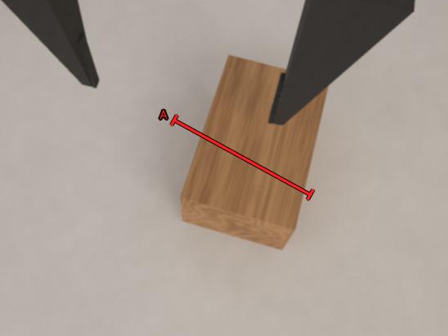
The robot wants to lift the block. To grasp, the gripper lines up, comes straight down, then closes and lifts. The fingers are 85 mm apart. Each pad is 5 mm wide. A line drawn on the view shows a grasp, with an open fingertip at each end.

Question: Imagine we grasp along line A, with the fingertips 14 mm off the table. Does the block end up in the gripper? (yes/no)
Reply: yes
